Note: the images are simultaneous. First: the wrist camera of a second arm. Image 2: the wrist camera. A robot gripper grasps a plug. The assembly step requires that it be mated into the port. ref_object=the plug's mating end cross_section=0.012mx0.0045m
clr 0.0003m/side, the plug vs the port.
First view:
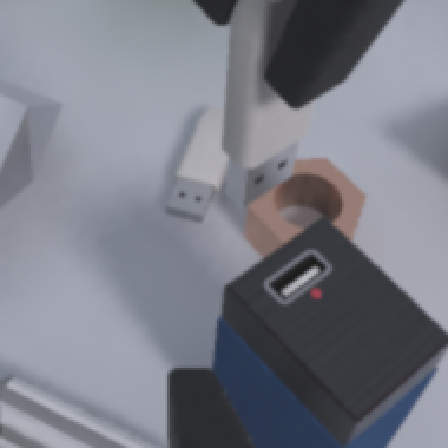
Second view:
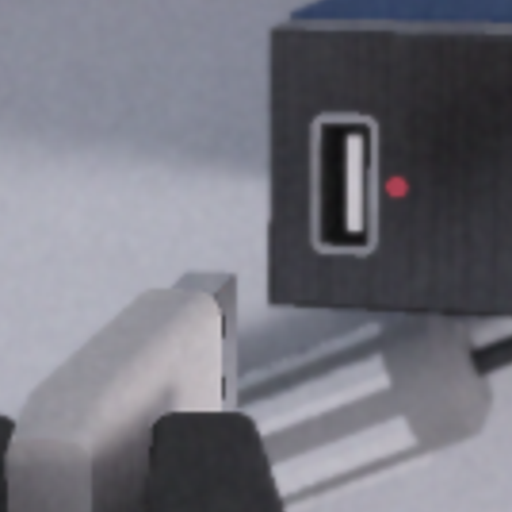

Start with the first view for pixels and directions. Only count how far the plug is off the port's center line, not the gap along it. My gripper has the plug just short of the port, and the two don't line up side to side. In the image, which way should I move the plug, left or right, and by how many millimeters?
Right, 10 mm
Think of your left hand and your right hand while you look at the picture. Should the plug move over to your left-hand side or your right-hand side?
It should move over to the right-hand side.
